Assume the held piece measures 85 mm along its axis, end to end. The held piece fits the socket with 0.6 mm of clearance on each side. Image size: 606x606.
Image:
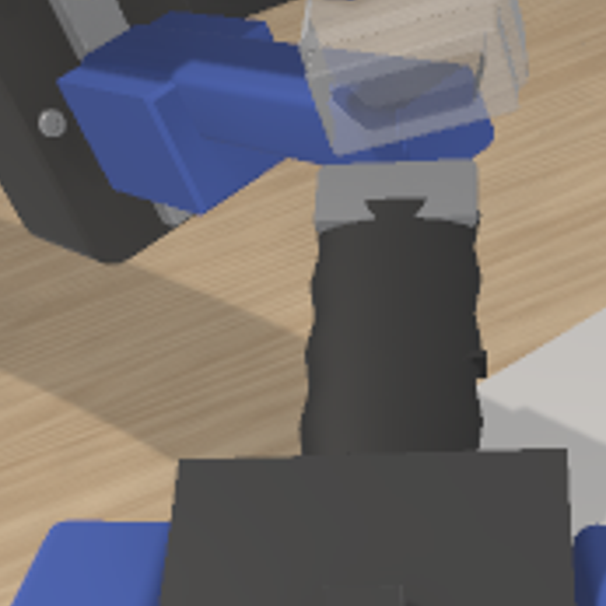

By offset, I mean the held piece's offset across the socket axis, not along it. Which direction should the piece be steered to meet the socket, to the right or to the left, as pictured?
It should be steered to the right.
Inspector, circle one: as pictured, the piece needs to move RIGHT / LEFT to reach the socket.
Right
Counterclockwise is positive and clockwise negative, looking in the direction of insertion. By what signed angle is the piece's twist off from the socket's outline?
-12°
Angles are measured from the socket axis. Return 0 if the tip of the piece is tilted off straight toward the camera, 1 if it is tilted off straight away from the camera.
0
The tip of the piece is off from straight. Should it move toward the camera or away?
away
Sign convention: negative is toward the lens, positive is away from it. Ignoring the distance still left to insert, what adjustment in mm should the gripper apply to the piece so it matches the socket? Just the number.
-3
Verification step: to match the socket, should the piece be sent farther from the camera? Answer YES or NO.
NO
